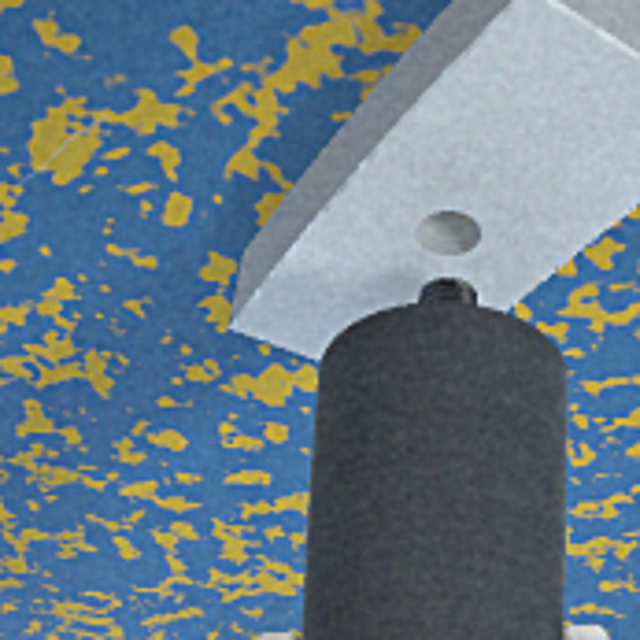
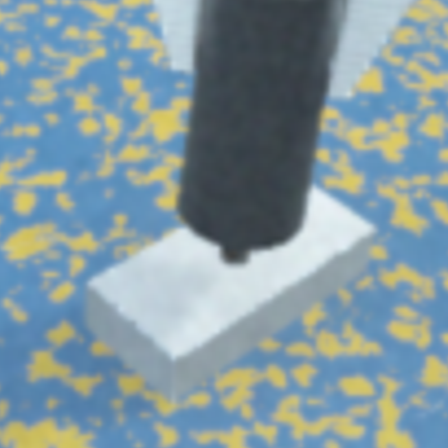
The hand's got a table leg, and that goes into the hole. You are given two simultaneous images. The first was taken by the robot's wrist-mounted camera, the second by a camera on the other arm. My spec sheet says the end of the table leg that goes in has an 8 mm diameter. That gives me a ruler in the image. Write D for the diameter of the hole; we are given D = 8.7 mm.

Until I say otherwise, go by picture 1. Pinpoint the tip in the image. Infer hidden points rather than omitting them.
(448, 295)

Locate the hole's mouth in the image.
(448, 233)

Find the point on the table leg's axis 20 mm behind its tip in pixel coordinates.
(441, 417)

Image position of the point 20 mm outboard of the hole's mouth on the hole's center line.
(439, 351)

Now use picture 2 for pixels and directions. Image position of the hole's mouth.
(234, 254)

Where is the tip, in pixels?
(234, 251)

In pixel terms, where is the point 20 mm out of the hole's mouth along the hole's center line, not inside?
(243, 194)

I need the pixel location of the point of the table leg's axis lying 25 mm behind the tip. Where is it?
(246, 172)

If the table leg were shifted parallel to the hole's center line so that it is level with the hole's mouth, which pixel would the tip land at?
(231, 269)

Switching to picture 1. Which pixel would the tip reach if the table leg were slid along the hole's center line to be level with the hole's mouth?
(450, 261)

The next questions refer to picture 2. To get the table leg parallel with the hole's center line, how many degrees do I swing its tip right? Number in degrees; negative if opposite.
0

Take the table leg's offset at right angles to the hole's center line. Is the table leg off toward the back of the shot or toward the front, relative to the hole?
Toward the front
